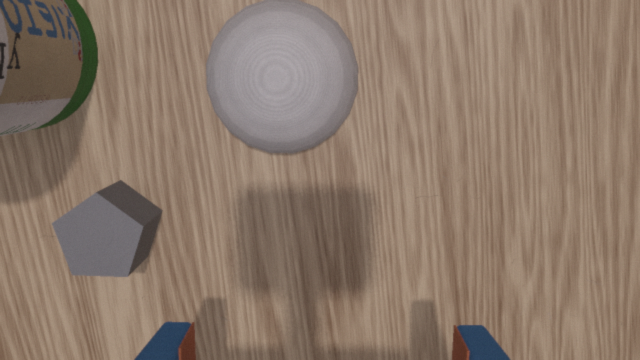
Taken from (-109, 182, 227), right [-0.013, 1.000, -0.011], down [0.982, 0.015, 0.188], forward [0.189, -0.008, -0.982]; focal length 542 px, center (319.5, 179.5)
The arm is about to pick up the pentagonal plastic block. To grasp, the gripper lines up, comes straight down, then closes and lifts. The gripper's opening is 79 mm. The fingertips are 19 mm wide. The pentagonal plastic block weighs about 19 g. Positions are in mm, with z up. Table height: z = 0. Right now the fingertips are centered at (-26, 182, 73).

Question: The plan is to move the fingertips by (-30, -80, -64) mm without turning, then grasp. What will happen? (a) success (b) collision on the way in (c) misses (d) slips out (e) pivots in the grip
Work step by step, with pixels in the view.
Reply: Open fingertips: (38, 203) and (227, 205)
Their height above the table: 8 mm
Way in: clear.
The fingers overlap it by 17 mm from their tips.
Width at the pads: 35 mm
Once gripped, the pads press on it head-on.
Weight: about 19 g
Center of mass: (110, 230), 9 mm horizontally from the middle of where it's gripped
The pads can hold that.
Answer: a

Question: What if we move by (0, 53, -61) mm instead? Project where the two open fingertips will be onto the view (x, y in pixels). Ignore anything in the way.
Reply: (355, 279) and (544, 281)
